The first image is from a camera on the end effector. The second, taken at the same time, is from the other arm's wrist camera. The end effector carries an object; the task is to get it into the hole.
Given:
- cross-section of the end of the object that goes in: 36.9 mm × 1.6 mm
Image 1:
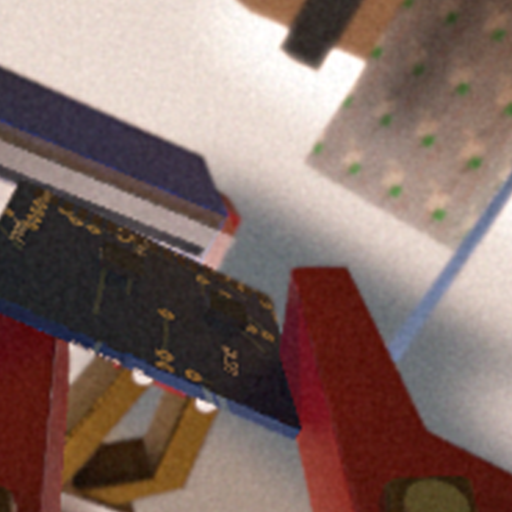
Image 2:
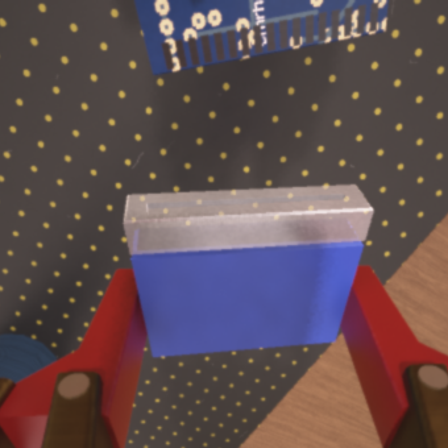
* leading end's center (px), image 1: (147, 243)
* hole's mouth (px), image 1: (98, 210)
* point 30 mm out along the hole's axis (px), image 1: (108, 306)
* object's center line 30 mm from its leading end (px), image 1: (136, 351)
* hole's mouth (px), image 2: (248, 201)
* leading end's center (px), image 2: (268, 53)
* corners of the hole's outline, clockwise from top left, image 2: (147, 203), (344, 194), (347, 199), (146, 208)
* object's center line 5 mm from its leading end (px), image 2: (265, 14)
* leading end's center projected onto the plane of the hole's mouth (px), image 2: (260, 183)
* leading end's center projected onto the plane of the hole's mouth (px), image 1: (135, 181)

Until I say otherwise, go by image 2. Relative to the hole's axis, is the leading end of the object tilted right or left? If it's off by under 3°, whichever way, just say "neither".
right

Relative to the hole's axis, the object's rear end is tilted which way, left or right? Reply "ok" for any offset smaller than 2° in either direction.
left

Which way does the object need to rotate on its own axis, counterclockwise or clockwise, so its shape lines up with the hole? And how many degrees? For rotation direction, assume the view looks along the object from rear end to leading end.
0°

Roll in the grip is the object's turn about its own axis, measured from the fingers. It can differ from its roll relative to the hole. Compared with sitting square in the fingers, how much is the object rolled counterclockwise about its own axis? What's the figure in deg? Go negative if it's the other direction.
-26

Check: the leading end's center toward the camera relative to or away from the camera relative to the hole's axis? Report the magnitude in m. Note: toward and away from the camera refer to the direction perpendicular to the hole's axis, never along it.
away, 0.007 m
